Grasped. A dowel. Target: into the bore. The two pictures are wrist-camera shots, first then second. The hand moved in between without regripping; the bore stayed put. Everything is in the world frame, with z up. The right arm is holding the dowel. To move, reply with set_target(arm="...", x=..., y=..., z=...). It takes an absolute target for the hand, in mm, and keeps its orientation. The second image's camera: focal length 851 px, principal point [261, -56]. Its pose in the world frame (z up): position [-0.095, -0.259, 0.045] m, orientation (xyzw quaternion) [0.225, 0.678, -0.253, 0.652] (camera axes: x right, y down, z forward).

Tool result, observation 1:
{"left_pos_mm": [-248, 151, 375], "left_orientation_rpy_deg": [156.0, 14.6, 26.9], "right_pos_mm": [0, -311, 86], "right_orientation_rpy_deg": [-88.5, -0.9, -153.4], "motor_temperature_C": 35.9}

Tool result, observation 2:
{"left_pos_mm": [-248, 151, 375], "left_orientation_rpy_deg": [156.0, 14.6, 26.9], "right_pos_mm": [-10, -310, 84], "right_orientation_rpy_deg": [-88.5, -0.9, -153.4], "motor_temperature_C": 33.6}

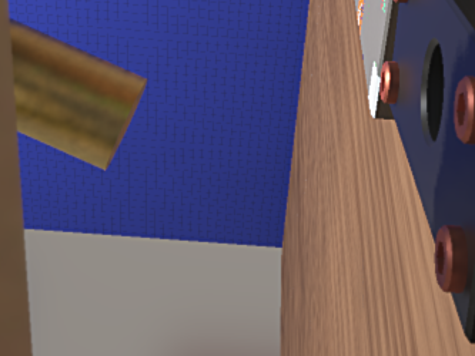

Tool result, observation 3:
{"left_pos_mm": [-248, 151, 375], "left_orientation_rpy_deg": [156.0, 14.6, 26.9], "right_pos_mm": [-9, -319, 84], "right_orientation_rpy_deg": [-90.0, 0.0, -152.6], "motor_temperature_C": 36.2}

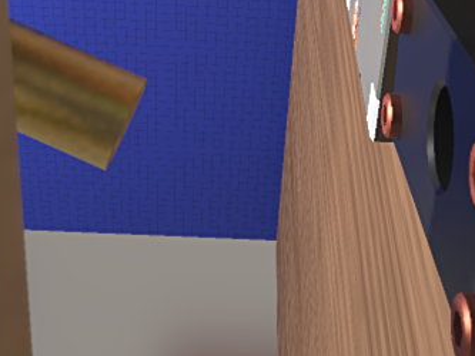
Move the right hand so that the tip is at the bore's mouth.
set_target(arm="right", x=-10, y=-319, z=47)
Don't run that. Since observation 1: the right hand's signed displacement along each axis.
[-9, -8, -2]
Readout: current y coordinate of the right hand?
-319
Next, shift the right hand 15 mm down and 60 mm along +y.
set_target(arm="right", x=-9, y=-259, z=69)
